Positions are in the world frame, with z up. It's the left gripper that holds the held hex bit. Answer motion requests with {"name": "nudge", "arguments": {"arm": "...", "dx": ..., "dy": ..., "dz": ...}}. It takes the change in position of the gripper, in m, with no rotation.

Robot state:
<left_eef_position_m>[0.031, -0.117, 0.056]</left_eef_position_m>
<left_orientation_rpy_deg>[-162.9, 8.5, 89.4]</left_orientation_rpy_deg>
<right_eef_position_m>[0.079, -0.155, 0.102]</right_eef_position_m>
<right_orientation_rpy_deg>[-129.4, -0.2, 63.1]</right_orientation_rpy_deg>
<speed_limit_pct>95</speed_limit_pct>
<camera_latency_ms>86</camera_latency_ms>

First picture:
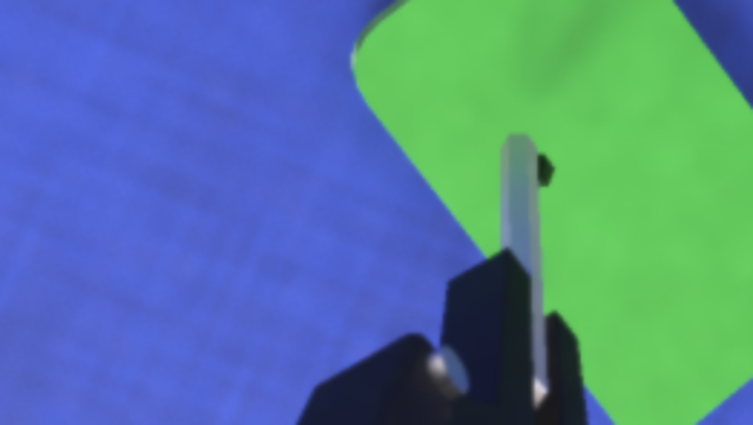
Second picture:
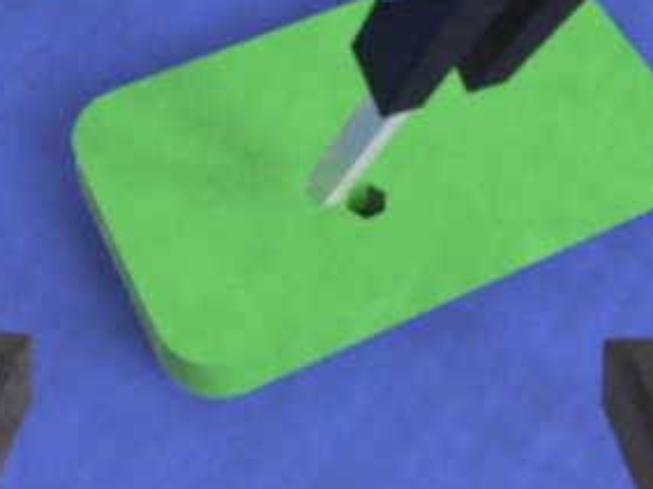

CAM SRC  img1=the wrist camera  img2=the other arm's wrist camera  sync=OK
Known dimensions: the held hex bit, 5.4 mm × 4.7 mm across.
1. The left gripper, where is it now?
[0.031, -0.117, 0.056]

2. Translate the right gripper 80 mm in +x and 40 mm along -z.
{"name": "nudge", "arguments": {"arm": "right", "dx": 0.080, "dy": 0.000, "dz": -0.040}}
